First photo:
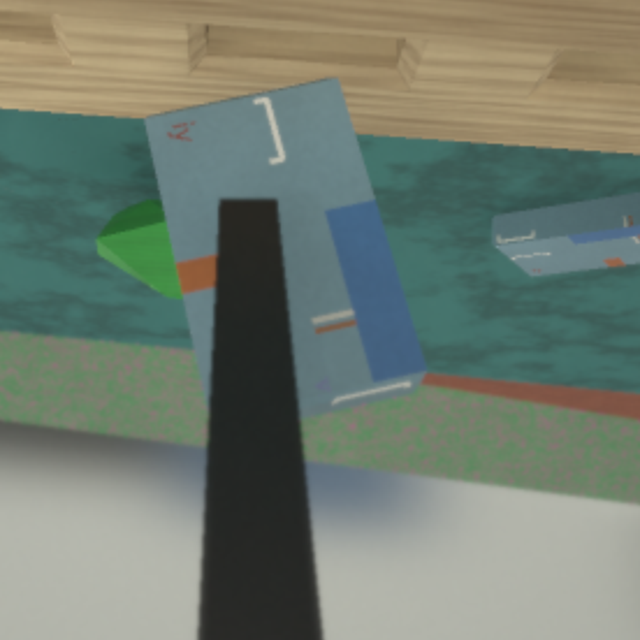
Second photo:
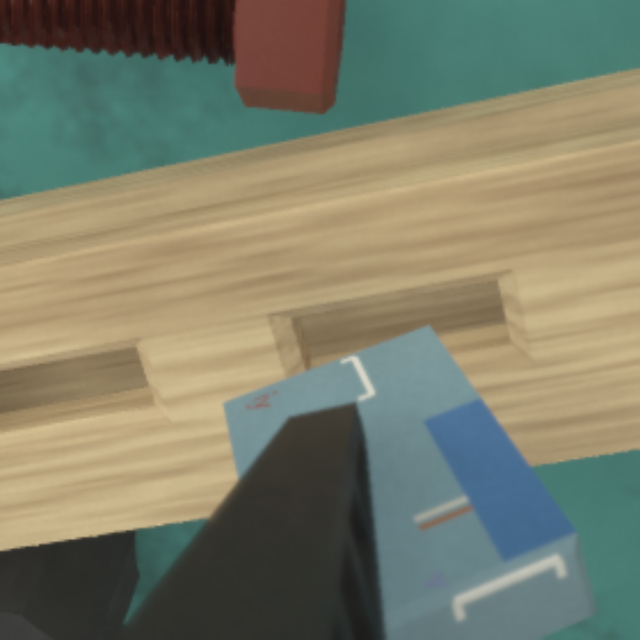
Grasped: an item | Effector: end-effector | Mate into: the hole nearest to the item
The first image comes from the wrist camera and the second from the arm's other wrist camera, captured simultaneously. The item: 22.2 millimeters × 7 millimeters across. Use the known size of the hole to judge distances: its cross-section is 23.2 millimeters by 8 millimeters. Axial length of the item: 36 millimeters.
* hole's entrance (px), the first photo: (302, 58)
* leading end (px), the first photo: (240, 108)
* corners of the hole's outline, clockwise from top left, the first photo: (204, 33), (408, 47), (396, 82), (204, 68)
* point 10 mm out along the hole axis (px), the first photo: (298, 135)
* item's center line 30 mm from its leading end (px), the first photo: (304, 355)
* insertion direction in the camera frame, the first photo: [0.08, -0.94, 0.35]
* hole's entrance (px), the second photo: (400, 340)
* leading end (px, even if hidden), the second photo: (335, 389)
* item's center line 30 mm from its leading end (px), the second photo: (420, 585)
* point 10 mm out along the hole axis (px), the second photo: (399, 394)
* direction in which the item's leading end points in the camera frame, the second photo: [-0.22, -0.19, 0.96]
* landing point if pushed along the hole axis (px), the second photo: (339, 352)
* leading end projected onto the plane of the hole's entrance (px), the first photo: (244, 55)
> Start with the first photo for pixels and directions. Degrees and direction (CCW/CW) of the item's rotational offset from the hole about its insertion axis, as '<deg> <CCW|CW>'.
2 CCW
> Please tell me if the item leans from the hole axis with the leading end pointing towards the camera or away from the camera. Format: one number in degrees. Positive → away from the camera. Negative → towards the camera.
+2
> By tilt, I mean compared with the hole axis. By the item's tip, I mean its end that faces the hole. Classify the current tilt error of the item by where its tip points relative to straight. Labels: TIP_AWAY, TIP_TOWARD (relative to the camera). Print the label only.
TIP_AWAY
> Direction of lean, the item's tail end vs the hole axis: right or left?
right
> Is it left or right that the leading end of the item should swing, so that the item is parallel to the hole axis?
right
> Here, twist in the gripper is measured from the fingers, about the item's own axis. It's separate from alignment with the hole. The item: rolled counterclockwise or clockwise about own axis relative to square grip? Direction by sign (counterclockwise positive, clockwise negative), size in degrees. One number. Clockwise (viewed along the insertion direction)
+2
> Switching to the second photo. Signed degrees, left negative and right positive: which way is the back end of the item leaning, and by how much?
+16°
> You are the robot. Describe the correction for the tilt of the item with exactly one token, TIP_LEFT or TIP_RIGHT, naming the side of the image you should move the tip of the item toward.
TIP_RIGHT
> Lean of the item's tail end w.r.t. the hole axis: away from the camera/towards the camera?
towards
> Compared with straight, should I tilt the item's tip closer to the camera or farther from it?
Closer to the camera.
